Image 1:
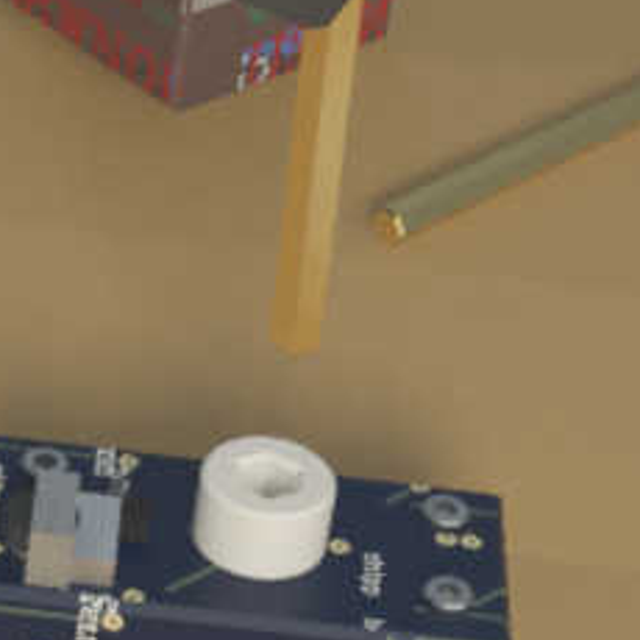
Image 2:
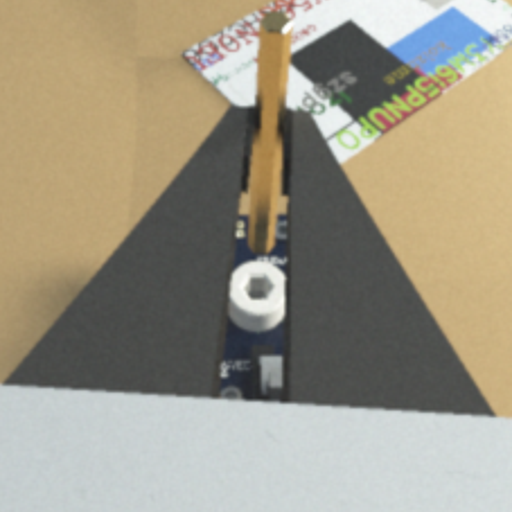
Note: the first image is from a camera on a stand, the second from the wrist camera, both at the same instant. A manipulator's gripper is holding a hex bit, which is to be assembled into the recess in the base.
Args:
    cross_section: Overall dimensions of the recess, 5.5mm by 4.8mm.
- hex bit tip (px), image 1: (294, 340)
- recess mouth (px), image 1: (269, 475)
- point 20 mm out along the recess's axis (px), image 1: (301, 279)
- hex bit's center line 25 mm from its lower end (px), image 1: (326, 75)
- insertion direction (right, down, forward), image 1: [-0.09, 0.80, 0.60]
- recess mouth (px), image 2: (257, 286)
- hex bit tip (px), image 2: (260, 244)
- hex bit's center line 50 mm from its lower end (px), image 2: (273, 64)
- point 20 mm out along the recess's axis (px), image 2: (260, 227)
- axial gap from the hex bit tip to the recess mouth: 14.1 mm
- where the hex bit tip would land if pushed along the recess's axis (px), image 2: (258, 285)
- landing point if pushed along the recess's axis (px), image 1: (271, 477)
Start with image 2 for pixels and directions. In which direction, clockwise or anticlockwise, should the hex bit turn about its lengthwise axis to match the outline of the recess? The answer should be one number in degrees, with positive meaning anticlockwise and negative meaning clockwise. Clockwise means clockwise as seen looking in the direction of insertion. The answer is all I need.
+5.8
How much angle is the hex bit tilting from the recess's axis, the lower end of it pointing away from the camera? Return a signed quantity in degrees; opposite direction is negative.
+2.2
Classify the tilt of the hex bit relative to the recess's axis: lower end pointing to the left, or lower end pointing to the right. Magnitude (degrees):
left, 0.6°
